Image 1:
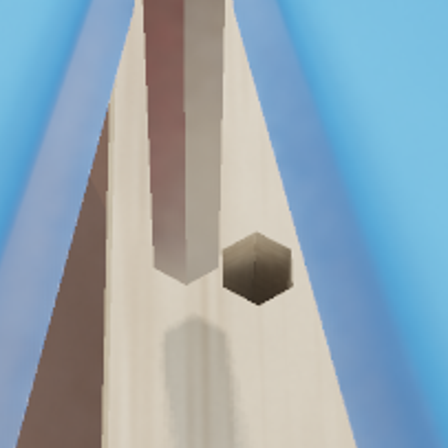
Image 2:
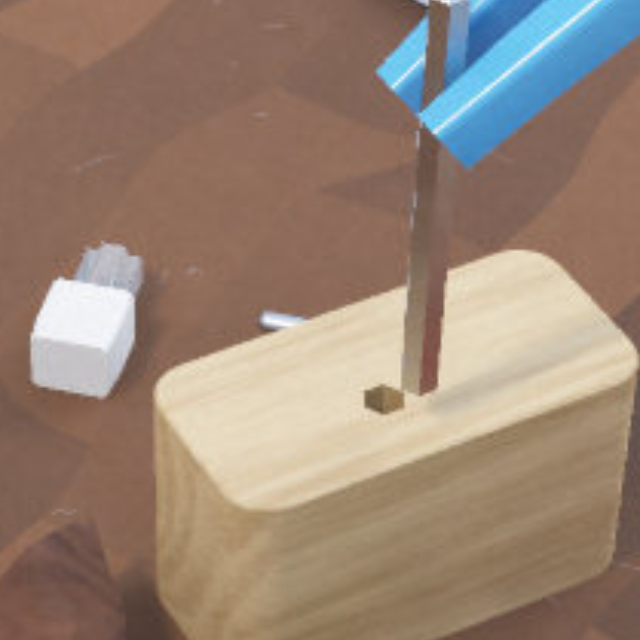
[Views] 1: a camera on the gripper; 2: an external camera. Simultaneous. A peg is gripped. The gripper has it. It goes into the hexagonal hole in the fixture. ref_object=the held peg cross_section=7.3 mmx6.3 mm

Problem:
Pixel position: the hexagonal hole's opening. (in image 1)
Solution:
(257, 268)
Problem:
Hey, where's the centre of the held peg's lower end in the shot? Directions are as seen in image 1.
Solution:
(186, 251)
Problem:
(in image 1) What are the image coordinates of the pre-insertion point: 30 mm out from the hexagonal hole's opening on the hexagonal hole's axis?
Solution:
(267, 124)
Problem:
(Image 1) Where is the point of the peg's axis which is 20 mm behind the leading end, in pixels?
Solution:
(185, 155)
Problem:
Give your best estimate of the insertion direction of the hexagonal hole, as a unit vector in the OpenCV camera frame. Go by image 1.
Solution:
[0.01, 0.63, 0.78]
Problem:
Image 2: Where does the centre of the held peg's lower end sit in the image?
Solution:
(418, 383)
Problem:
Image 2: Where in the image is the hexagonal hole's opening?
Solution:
(383, 399)
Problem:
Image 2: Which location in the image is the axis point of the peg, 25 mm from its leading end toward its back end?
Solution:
(427, 275)
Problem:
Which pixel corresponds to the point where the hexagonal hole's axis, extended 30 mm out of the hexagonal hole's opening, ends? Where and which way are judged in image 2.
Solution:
(391, 272)
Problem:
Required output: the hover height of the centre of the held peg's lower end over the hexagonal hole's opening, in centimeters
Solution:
0.89
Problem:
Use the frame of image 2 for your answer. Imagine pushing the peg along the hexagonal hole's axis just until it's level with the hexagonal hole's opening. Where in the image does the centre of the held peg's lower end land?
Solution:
(416, 420)
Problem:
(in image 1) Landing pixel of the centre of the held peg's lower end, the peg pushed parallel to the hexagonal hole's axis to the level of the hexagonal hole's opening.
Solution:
(186, 289)
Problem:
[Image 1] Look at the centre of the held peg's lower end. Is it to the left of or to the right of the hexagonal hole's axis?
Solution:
left
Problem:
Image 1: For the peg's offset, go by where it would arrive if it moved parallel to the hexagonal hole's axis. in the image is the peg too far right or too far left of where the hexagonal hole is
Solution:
too far left
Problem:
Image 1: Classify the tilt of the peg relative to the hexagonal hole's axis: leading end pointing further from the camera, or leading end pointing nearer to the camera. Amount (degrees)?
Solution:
0.6 degrees further
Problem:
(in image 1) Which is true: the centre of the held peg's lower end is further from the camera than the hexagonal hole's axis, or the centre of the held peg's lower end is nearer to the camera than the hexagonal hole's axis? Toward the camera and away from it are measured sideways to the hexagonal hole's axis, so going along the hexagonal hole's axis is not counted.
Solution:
nearer
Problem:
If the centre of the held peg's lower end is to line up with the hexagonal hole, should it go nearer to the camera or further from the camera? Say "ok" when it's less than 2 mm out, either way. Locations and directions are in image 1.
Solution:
further
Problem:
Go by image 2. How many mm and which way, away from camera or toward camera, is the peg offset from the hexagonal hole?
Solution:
4.9 mm toward the camera.
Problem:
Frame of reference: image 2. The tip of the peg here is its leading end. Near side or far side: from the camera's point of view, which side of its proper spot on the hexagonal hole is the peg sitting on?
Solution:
Near side
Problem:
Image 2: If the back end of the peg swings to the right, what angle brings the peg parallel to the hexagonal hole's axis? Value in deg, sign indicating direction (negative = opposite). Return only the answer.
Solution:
-0.6
